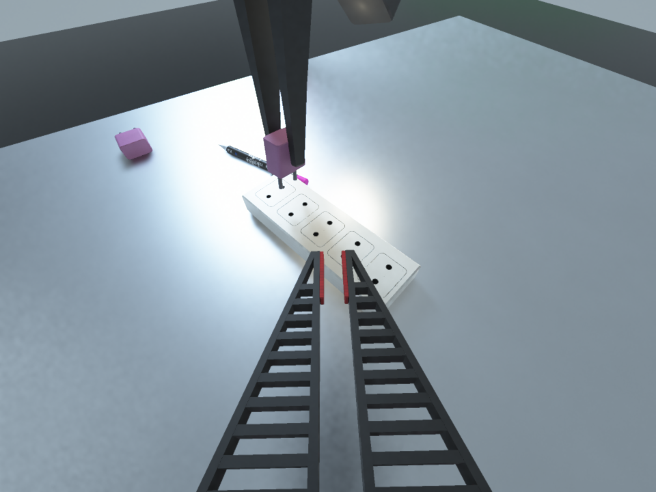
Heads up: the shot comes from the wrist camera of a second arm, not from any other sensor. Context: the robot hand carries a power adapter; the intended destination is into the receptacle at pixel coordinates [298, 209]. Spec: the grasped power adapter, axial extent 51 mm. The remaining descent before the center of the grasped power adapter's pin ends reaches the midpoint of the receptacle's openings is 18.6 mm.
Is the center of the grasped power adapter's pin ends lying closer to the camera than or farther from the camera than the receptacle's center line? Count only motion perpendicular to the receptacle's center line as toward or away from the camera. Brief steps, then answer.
Tip at (288, 184), receptacle at (298, 209)
Gap along the axis ≈ 18.6 mm
Pushed straight in, it lands at (290, 197)
Its miss has a component of 12.8 px farther from the camera
Scale that way ≈ 0.71 px/mm
Offset = 12.8 / 0.71 = 18.0 mm
=> farther
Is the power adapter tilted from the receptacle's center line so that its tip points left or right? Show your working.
Tip at (288, 184)
50 mm back along its center line: (284, 136)
If it were straight, that would be at (279, 139)
The difference has a component of 5.0 px right
At about 1.2 px/mm, that's 5.0 / 1.2 = 4.2 mm
Its back end leans asin(4.2 / 50) = 5° that way, so its tip points left
=> left
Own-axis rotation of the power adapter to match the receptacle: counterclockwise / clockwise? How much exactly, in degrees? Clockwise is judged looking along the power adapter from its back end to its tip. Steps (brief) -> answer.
Across its tip, its midline runs from (279, 189) to (296, 178)
Matched to the receptacle, that would run from (279, 189) to (296, 179)
So it's rolled about 2° counterclockwise
=> clockwise, 2°
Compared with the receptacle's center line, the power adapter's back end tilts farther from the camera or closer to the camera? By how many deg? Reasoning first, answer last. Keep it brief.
Tip at (288, 184)
50 mm back along its center line: (284, 136)
If it were straight, that would be at (279, 139)
The difference has a component of 2.7 px farther from the camera
At about 0.72 px/mm, that's 2.7 / 0.72 = 3.8 mm
Its back end leans asin(3.8 / 50) = 4° that way, so its tip points closer to the camera
=> farther, 4°
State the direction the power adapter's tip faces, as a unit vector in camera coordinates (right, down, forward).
[-0.05, 0.62, 0.78]
